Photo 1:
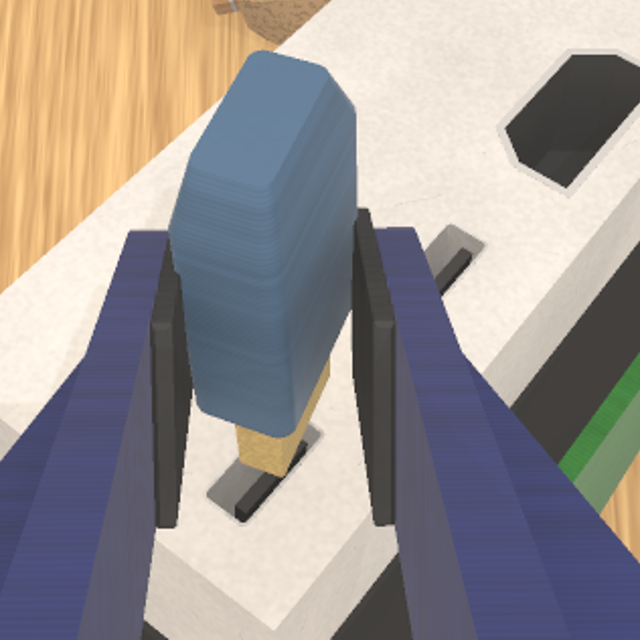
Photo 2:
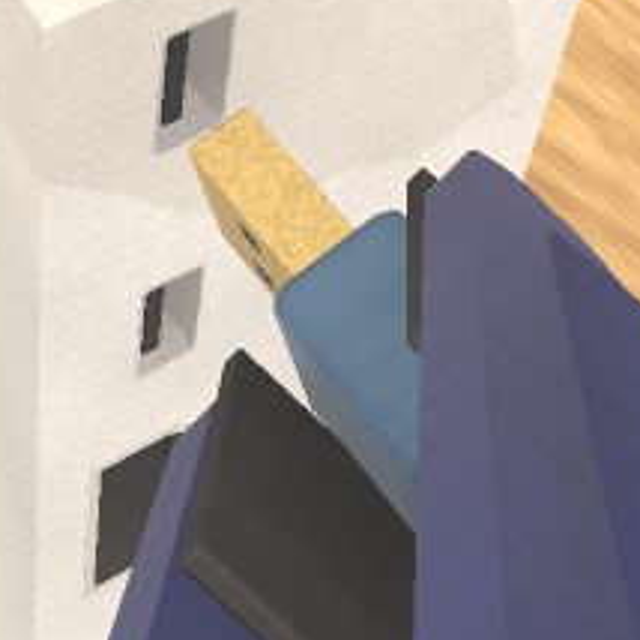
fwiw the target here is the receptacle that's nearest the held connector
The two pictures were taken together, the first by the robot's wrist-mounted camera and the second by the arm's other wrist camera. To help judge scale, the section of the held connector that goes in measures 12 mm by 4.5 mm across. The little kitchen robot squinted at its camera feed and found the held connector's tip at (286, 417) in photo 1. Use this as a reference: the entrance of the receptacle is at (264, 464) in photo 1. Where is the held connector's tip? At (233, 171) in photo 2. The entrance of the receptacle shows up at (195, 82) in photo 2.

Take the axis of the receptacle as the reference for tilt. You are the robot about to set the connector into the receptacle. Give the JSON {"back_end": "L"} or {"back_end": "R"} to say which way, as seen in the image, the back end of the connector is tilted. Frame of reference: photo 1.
{"back_end": "L"}

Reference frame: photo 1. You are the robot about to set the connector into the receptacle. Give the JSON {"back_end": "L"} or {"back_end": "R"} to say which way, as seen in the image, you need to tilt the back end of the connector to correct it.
{"back_end": "R"}

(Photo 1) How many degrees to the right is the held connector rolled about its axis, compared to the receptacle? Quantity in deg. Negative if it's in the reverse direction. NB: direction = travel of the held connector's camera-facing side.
15

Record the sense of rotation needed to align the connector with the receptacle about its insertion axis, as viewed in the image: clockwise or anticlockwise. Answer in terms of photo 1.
clockwise

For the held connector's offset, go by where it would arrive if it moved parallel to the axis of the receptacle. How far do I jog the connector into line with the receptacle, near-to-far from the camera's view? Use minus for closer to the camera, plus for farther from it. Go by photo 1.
-1.9 mm

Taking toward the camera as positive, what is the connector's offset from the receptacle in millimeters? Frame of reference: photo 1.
-1.9 mm

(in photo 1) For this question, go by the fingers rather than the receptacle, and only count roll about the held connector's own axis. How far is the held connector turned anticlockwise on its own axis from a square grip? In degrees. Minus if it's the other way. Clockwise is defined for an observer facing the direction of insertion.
-23

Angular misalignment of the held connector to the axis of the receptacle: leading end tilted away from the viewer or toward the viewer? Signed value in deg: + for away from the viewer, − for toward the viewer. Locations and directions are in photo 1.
1
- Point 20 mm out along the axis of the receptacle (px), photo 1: (270, 344)
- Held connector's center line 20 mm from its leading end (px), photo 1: (275, 292)
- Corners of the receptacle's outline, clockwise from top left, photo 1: (283, 406), (323, 433), (244, 525), (204, 495)
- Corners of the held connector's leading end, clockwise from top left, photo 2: (185, 147), (245, 103), (277, 193), (221, 235)
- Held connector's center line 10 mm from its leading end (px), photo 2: (329, 284)
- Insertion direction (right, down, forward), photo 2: [-0.56, -0.69, 0.46]
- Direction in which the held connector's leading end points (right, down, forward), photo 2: [-0.61, -0.63, 0.48]
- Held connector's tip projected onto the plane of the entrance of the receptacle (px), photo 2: (187, 108)
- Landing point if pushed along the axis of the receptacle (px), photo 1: (284, 447)

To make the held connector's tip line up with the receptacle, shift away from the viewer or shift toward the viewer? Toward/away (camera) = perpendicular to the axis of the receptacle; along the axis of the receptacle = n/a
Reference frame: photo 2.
Toward

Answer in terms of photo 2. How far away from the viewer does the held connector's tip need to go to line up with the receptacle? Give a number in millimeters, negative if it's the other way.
-2.2
